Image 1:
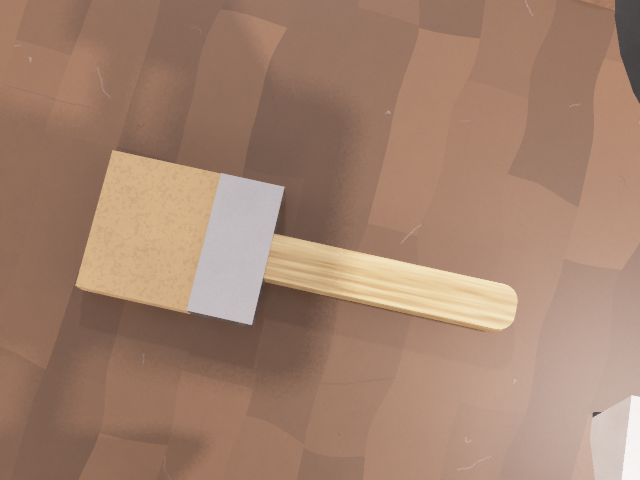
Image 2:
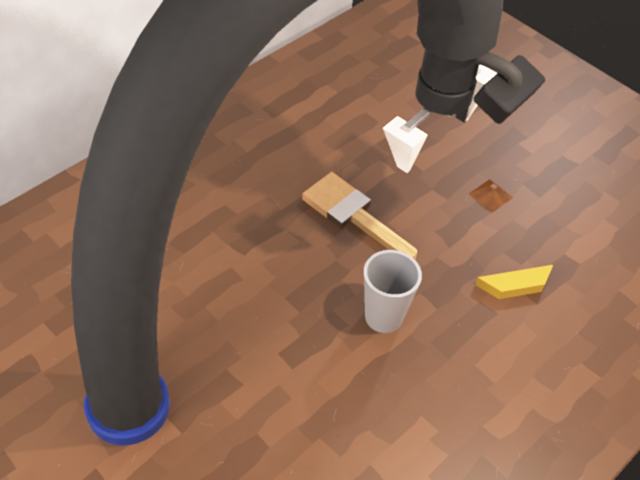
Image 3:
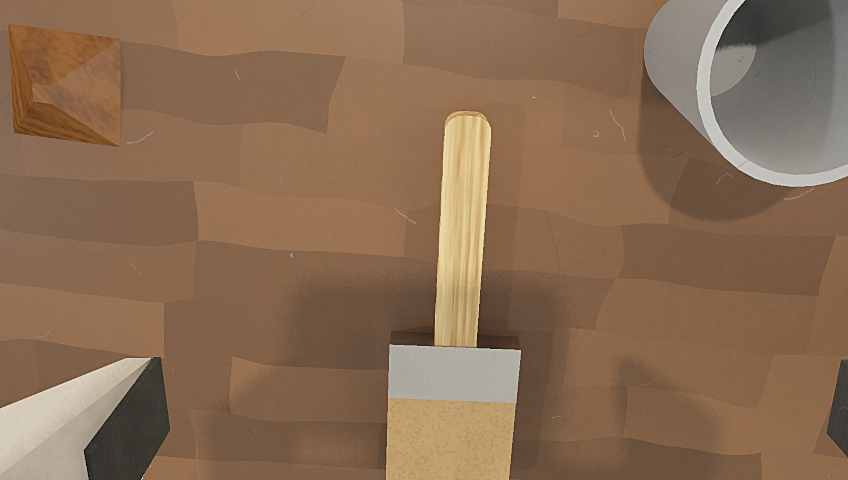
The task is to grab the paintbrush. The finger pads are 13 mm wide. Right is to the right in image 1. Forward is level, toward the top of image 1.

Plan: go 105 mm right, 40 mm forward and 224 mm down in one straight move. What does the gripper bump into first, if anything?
The table
